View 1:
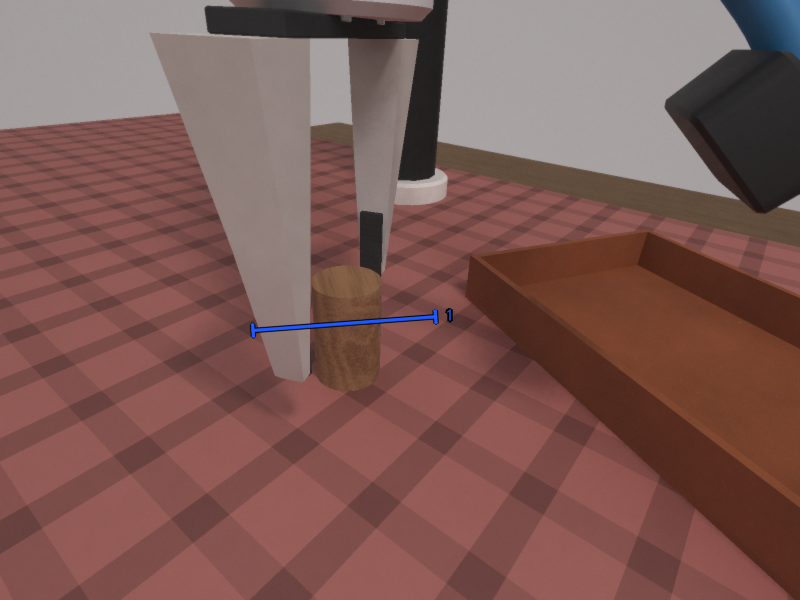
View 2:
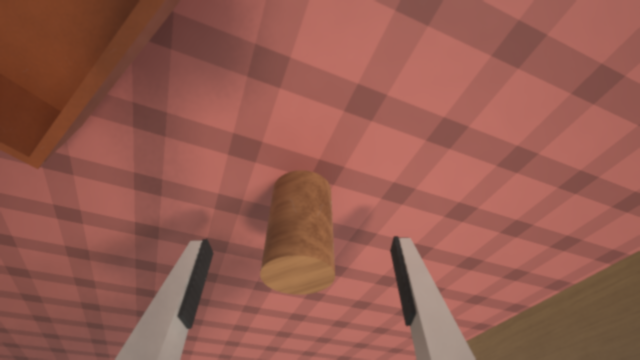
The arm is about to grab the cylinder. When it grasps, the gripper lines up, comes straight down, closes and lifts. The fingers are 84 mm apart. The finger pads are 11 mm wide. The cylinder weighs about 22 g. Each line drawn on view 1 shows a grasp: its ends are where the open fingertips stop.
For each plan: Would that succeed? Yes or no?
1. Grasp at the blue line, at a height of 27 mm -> Yes
